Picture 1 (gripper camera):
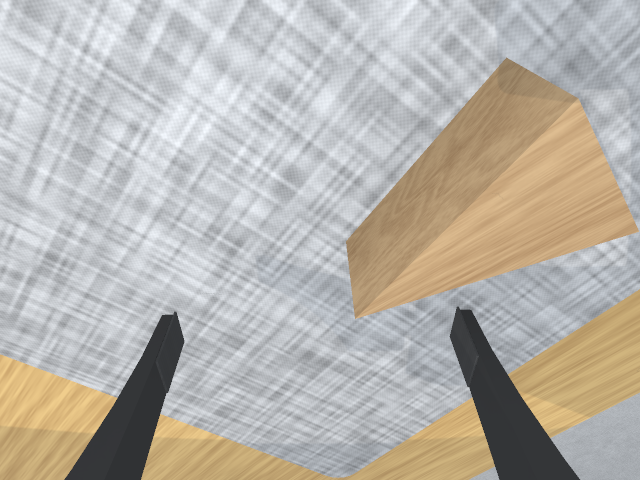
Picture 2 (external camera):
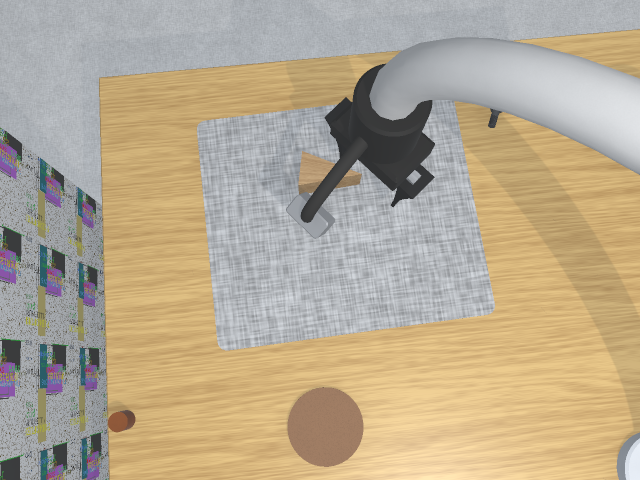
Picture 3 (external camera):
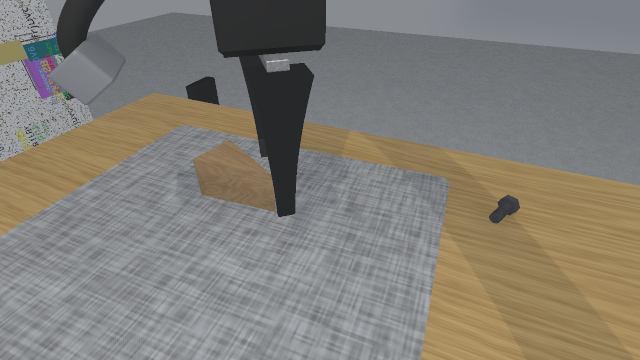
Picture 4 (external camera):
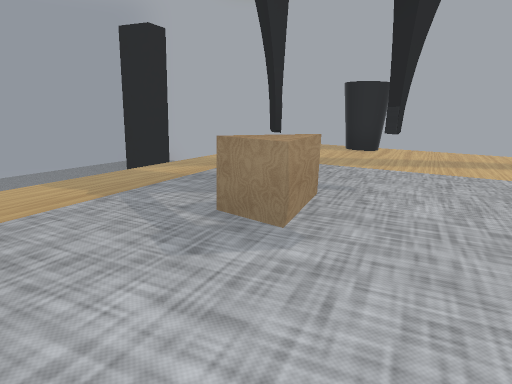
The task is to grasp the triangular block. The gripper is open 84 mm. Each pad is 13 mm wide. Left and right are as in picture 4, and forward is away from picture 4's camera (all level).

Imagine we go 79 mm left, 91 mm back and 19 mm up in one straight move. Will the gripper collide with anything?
No
